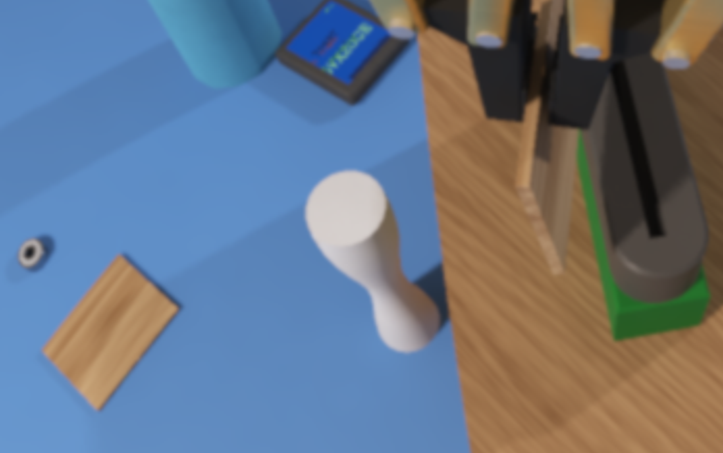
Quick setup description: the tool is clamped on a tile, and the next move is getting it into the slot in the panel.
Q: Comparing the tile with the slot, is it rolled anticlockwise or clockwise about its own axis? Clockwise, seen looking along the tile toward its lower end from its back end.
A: clockwise
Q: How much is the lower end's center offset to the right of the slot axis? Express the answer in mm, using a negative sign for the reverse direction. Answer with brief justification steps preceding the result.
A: Lower end at [570, 164], slot at [633, 135]
Gap along the axis ≈ 10.7 mm
Pushed straight in, it lands at [570, 183]
Its miss has a component of 61.3 px to the left
Scale that way ≈ 3.66 px/mm
Offset = 61.3 / 3.66 = 16.7 mm
=> -16.7
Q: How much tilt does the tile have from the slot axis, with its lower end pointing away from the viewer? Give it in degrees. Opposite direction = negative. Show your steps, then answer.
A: If it were straight, the tile would be seen about 29° from end-on
It's seen about 30° from end-on
Its back end leans 30 - 29 = 1° away from the viewer, so its lower end points toward the viewer
=> -1
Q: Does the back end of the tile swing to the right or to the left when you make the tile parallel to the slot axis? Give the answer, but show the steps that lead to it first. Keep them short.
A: Lower end at [570, 164]
30 mm back along its center line: [551, 101]
If it were straight, that would be at [568, 102]
The difference has a component of 17.3 px to the left
At about 4.35 px/mm, that's 17.3 / 4.35 = 4.0 mm
Its back end leans asin(4.0 / 30) = 8° that way, so its lower end points to the right
=> right
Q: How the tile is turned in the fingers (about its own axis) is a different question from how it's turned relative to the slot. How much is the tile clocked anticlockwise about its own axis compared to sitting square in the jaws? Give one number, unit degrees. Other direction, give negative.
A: 0
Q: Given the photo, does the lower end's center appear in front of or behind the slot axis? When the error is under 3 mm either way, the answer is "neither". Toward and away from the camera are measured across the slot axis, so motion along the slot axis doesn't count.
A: in front
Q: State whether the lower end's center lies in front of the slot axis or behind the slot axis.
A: in front
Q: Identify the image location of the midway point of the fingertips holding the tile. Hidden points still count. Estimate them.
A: [541, 85]
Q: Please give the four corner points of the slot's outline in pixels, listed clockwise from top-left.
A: [603, 45], [619, 43], [667, 235], [649, 238]
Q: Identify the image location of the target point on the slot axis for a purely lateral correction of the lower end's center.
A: [635, 114]
